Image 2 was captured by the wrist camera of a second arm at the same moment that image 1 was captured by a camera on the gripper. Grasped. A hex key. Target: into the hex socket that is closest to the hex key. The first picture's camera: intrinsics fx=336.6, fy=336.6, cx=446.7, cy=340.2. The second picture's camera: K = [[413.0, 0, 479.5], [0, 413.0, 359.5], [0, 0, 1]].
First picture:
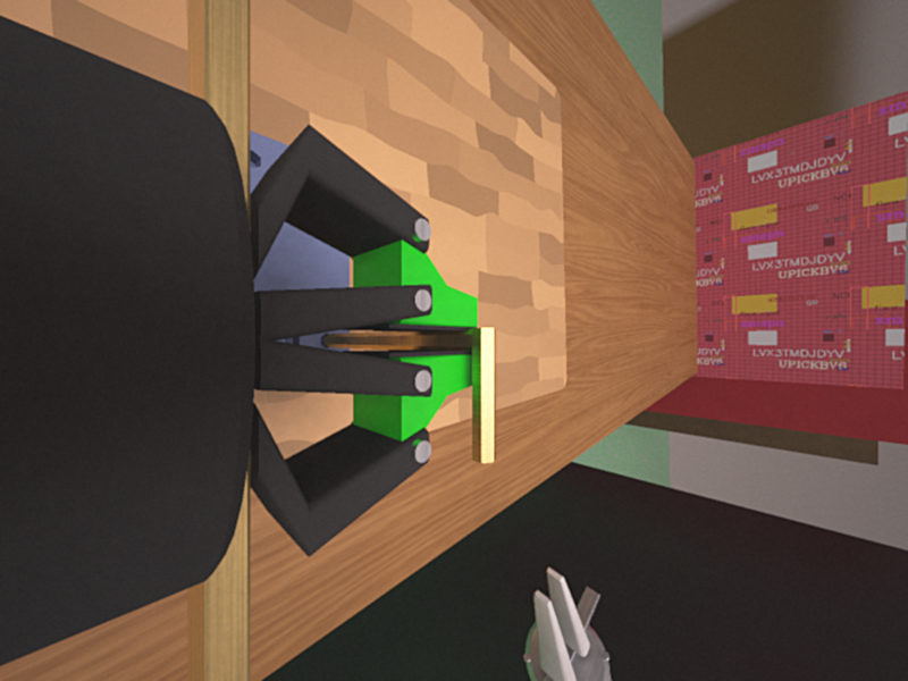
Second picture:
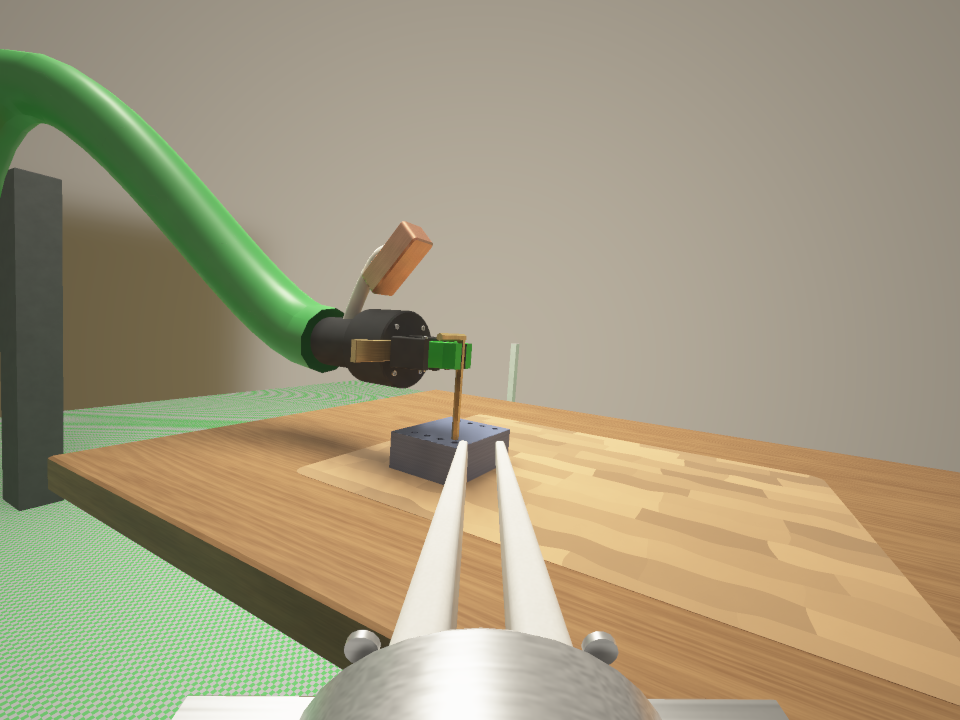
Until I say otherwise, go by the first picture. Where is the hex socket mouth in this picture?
(327, 340)
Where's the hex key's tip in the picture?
(330, 340)
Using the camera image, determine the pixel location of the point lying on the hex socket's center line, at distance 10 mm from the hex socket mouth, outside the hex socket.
(338, 340)
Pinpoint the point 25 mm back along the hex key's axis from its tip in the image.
(360, 340)
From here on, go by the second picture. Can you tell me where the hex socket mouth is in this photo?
(454, 442)
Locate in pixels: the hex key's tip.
(454, 439)
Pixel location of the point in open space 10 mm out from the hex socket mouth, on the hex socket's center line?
(455, 430)
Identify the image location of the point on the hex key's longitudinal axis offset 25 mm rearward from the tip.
(456, 409)
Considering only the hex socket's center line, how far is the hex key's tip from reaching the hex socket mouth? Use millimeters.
2.6 mm
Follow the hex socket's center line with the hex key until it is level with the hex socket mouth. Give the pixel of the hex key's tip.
(454, 442)
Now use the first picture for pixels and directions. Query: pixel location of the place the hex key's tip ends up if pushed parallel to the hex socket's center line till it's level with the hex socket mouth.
(327, 340)
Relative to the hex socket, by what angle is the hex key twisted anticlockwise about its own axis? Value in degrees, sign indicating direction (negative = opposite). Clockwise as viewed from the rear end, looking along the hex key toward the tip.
0.0
